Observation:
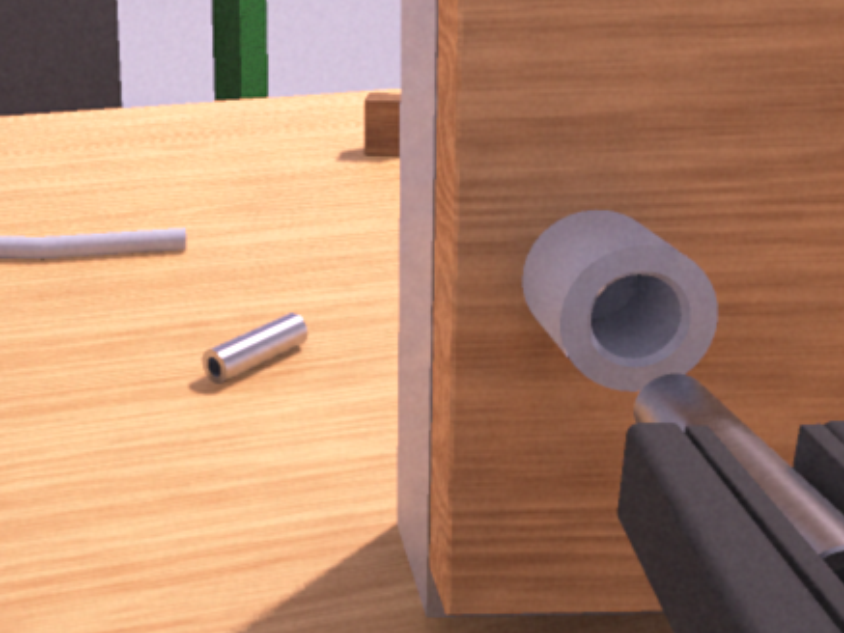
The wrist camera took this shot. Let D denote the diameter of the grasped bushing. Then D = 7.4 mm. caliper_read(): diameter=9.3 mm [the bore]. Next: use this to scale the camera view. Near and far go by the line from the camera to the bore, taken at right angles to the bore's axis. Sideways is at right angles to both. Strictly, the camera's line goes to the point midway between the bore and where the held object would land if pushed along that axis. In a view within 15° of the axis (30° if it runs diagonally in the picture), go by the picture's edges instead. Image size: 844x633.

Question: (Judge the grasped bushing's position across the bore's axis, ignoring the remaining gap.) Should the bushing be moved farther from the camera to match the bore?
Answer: No
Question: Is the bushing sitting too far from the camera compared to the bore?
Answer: Yes
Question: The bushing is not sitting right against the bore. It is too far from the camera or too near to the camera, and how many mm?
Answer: Too far from the camera, by 4 mm.
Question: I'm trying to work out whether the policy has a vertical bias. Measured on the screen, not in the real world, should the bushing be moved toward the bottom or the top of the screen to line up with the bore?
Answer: Top
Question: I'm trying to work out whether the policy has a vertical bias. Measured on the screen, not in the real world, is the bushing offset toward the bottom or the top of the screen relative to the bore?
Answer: Bottom
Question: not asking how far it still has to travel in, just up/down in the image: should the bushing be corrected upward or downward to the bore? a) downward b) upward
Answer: b
